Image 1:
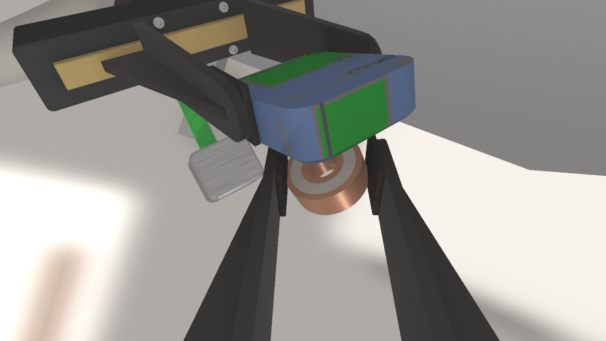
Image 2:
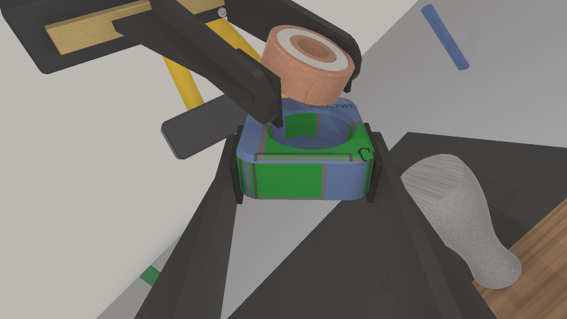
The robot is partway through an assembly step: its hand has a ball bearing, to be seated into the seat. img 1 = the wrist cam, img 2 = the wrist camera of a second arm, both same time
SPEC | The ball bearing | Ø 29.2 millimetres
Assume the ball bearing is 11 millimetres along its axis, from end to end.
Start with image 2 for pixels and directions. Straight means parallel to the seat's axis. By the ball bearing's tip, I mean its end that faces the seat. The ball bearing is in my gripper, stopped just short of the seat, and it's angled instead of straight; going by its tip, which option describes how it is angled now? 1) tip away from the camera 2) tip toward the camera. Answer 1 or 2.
1
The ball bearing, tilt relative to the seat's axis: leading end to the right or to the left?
left
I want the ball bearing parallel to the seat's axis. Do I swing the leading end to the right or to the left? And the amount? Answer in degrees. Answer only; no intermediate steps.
22 degrees right
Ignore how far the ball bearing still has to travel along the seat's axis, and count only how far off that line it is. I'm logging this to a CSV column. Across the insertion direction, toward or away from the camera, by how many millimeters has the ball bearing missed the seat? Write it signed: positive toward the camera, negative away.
-3.7
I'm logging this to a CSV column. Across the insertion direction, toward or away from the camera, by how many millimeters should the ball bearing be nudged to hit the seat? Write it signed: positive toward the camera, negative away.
3.7
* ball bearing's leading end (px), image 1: (321,164)
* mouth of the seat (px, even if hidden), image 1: (315,116)
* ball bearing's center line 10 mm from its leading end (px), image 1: (330,179)
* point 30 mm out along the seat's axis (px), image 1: (329,187)
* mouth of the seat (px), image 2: (310,127)
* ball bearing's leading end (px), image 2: (300,78)
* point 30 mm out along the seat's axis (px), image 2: (313,38)
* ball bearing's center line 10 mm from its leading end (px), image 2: (312,51)
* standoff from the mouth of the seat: 16.5 mm
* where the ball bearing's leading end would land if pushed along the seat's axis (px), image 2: (300,122)
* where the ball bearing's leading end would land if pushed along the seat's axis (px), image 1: (313,122)
